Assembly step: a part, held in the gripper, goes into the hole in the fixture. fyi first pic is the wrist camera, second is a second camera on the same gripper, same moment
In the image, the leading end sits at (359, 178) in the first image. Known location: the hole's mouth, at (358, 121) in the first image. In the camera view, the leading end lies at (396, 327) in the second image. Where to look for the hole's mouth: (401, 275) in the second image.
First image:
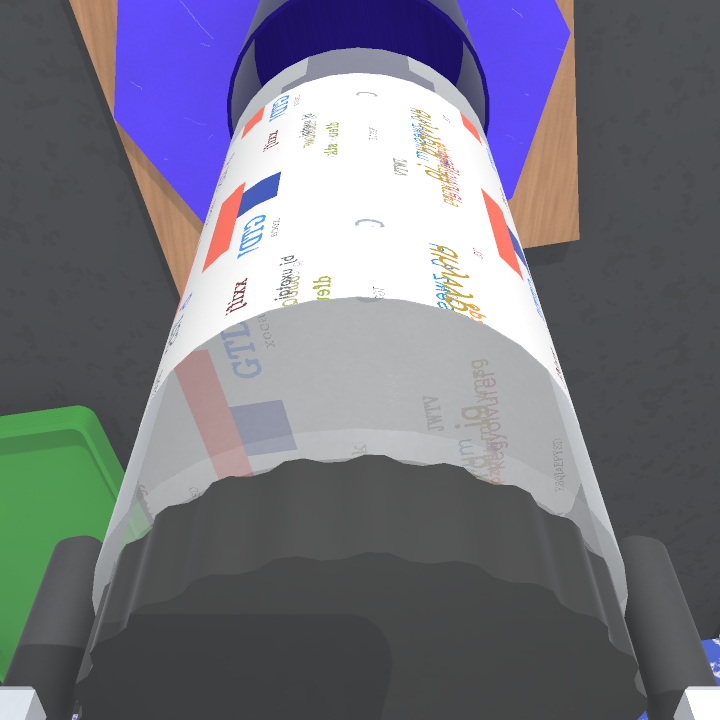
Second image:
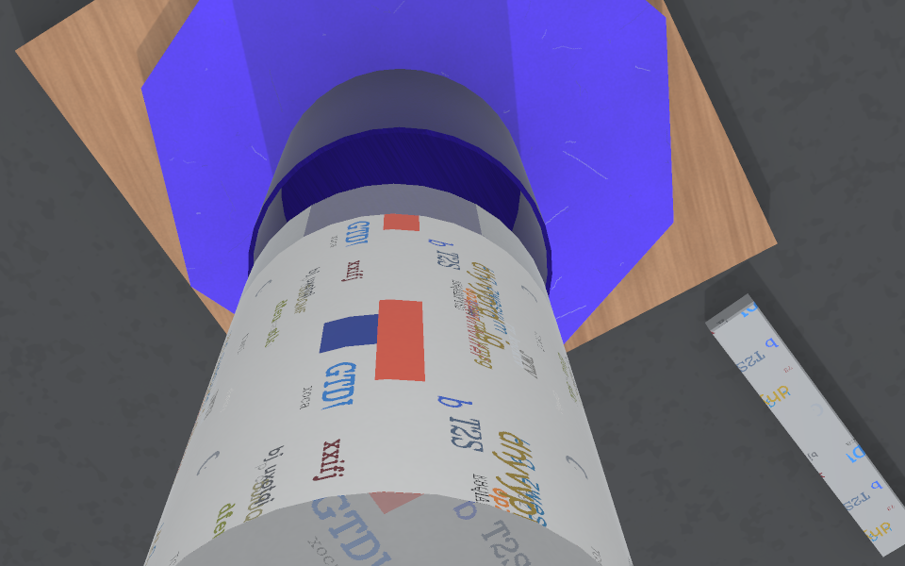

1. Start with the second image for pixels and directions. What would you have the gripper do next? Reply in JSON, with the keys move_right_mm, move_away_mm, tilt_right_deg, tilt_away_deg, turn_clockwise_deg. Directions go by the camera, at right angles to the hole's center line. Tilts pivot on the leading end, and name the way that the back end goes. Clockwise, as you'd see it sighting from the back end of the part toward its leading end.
{"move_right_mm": 1.0, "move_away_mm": 2.0, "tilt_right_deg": 0, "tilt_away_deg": 0, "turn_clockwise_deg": 0}
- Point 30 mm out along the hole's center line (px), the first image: (358, 166)
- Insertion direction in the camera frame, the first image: [0.00, -0.60, 0.80]
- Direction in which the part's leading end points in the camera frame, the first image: [0.00, -0.60, 0.80]
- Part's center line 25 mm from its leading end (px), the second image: (395, 387)
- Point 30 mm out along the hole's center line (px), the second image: (401, 331)
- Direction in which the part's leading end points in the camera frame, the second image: [-0.04, -0.40, 0.92]
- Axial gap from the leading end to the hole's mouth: 32.1 mm
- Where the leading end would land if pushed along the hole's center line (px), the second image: (396, 268)
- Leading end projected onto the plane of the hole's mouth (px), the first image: (359, 129)
